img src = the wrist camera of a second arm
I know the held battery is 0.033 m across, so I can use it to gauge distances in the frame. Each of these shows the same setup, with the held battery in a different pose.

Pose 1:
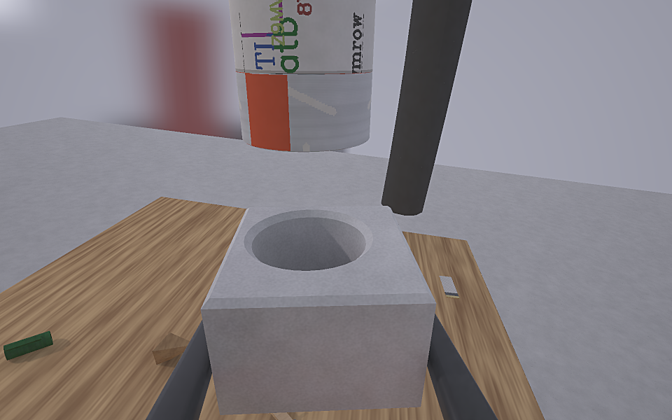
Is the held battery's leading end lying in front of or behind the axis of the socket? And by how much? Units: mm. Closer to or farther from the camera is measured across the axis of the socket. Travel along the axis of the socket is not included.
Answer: 0 mm

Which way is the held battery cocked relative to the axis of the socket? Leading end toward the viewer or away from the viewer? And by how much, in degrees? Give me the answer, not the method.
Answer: 0°

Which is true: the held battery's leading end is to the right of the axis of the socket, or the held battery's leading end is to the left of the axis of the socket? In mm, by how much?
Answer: 0 mm
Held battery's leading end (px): (306, 137)
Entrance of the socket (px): (309, 235)
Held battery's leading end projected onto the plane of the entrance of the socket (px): (309, 235)
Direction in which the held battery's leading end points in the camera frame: [-0.01, 0.92, 0.40]

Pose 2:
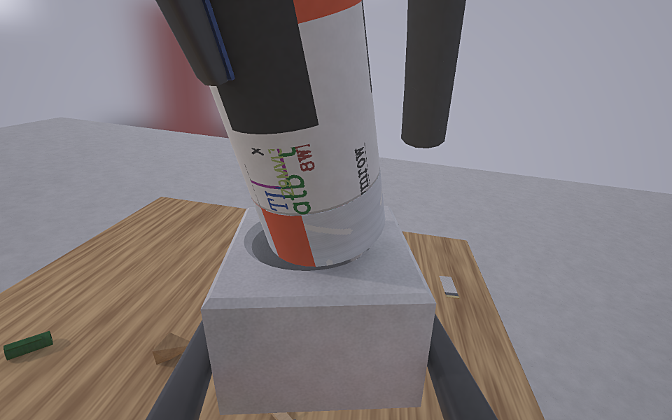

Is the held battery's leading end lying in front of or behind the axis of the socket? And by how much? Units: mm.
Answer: In front, 5 mm

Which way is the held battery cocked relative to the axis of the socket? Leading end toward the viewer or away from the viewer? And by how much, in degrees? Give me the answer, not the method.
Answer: Away, 13°

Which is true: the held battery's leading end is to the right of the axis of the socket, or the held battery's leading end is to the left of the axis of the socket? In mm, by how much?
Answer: Right, 5 mm
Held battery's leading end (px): (325, 223)
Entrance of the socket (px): (309, 235)
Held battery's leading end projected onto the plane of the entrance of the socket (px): (325, 242)
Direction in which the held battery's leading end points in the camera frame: [0.16, 0.79, 0.59]

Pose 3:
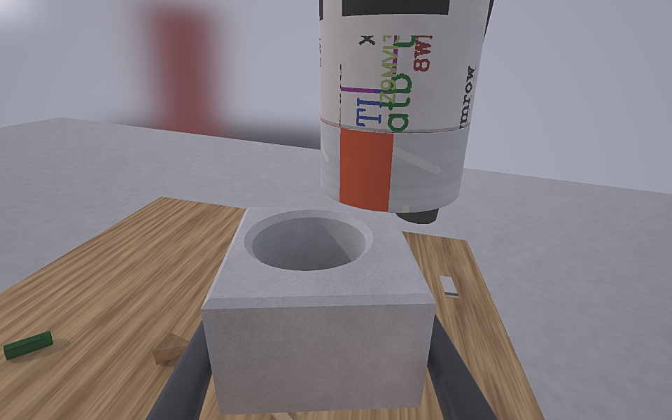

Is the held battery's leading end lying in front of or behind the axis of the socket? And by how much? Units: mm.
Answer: In front, 11 mm

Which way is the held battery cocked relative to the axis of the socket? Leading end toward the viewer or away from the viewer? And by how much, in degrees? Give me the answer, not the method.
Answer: 0°

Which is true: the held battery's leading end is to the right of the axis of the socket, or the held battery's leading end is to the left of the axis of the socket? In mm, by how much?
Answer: Right, 21 mm
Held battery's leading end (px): (388, 186)
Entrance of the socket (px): (309, 235)
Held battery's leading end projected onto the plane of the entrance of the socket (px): (383, 255)
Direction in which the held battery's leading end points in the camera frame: [-0.01, 0.92, 0.40]

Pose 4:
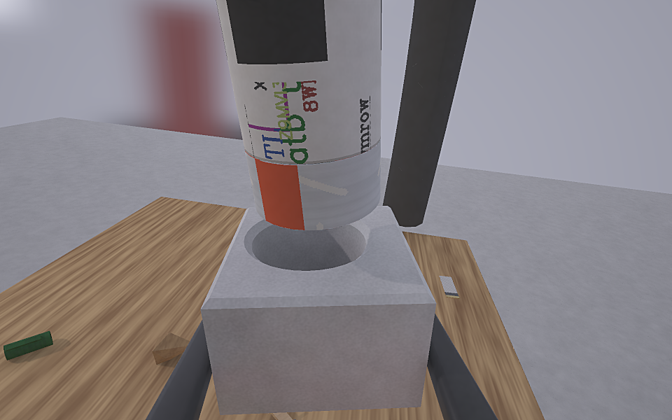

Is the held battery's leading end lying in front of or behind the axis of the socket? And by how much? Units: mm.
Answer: In front, 6 mm

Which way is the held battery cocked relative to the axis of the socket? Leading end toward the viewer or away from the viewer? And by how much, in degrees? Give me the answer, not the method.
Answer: Away, 5°

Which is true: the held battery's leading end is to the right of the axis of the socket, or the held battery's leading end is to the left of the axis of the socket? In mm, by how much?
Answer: Right, 3 mm
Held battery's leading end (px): (318, 198)
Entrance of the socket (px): (309, 235)
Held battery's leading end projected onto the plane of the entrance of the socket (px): (318, 244)
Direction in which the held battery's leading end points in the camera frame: [0.06, 0.87, 0.49]

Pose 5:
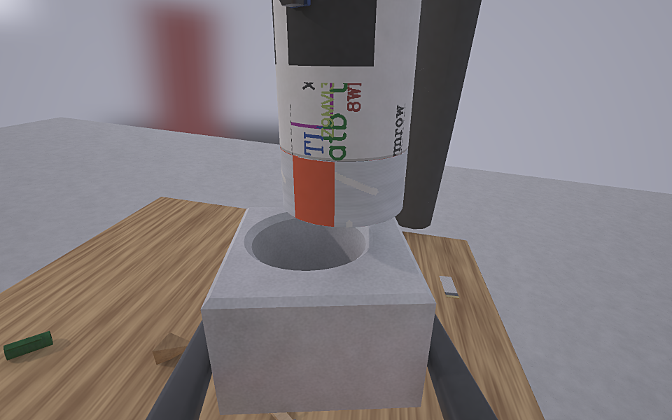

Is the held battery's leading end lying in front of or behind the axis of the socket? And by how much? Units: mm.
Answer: In front, 2 mm

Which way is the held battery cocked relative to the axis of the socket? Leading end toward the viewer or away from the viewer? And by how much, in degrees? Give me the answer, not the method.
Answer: 0°

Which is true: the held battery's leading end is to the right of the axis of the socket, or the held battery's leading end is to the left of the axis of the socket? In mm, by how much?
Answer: Right, 10 mm
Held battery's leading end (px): (342, 202)
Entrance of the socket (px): (309, 235)
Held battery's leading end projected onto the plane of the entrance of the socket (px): (342, 238)
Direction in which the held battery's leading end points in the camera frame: [-0.01, 0.92, 0.40]

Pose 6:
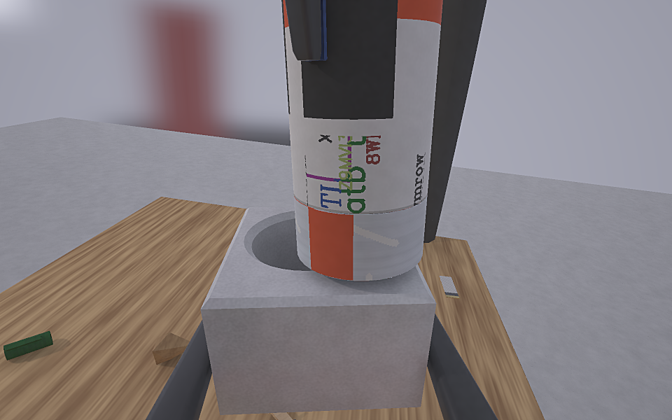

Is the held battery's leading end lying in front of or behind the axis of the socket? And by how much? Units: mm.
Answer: In front, 11 mm

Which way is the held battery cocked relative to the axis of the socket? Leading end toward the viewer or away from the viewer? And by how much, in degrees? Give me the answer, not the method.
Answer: Toward, 3°

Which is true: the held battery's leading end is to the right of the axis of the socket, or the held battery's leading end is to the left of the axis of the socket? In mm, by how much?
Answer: Right, 14 mm
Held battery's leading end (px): (359, 248)
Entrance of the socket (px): (309, 235)
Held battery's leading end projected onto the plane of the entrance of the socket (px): (358, 254)
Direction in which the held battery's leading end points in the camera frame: [0.02, 0.93, 0.36]

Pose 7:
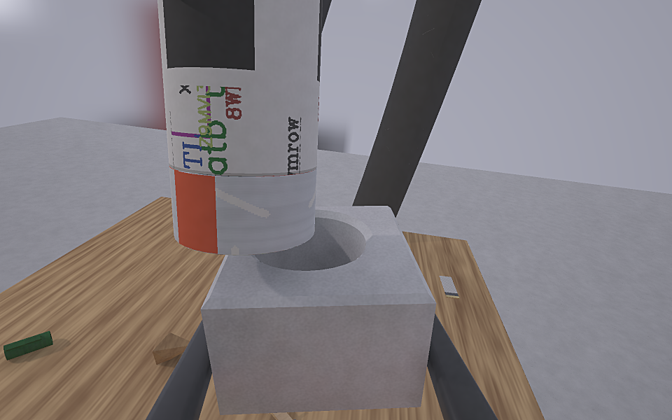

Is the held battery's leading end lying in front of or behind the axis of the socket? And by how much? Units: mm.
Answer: In front, 13 mm

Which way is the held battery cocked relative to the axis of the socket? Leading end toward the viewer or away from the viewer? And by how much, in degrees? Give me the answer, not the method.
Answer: Toward, 9°

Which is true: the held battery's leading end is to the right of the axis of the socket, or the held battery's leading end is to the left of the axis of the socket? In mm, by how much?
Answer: Left, 16 mm
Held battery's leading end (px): (247, 231)
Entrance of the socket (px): (309, 235)
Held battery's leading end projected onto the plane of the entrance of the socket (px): (250, 262)
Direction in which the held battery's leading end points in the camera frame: [-0.05, 0.97, 0.25]

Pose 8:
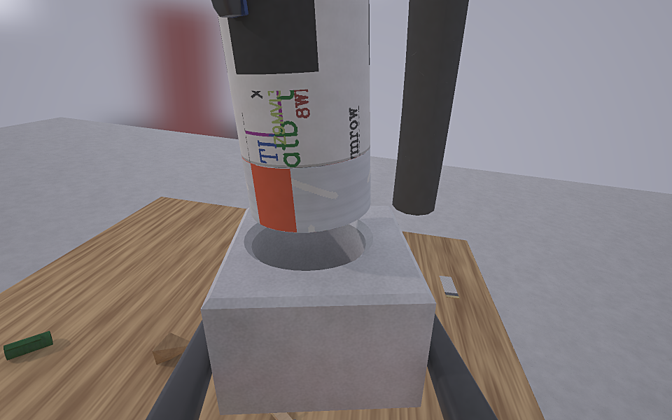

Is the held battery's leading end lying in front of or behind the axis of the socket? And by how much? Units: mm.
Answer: In front, 3 mm

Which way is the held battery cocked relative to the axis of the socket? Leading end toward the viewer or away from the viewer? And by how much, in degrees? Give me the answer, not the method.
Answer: Away, 1°

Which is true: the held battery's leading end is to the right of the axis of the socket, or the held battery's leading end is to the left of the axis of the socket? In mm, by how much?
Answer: Right, 1 mm
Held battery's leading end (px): (311, 204)
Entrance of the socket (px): (309, 235)
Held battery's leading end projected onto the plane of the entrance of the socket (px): (312, 239)
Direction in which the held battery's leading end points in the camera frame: [0.05, 0.90, 0.43]
